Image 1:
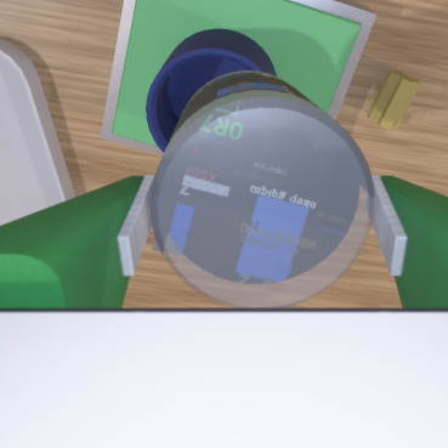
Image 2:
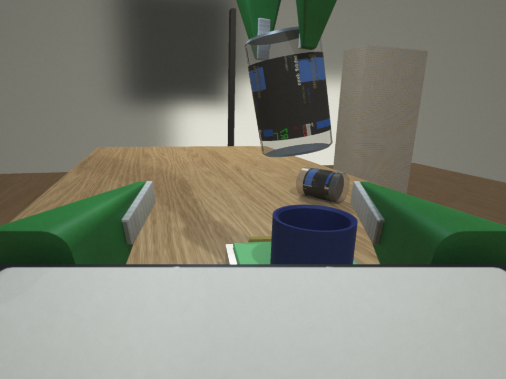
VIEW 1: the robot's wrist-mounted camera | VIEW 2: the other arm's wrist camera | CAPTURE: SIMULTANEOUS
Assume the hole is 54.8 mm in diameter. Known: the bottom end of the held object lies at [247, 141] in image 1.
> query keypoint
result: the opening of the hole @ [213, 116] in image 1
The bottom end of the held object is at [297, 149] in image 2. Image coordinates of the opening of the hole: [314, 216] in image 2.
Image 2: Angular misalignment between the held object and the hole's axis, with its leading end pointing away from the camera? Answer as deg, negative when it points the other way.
3
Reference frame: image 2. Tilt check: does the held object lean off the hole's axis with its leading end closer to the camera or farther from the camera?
Farther
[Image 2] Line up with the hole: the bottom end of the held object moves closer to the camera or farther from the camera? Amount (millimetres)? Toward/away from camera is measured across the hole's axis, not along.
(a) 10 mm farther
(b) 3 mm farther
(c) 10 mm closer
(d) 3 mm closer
c
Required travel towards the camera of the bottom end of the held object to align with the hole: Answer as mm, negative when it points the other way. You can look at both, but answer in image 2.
10
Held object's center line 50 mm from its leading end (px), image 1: [256, 177]
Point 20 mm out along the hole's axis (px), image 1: [209, 131]
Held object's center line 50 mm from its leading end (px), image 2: [287, 81]
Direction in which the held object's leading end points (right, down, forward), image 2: [0.17, 0.95, 0.25]
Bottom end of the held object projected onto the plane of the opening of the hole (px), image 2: [293, 211]
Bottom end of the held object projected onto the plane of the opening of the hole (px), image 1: [250, 101]
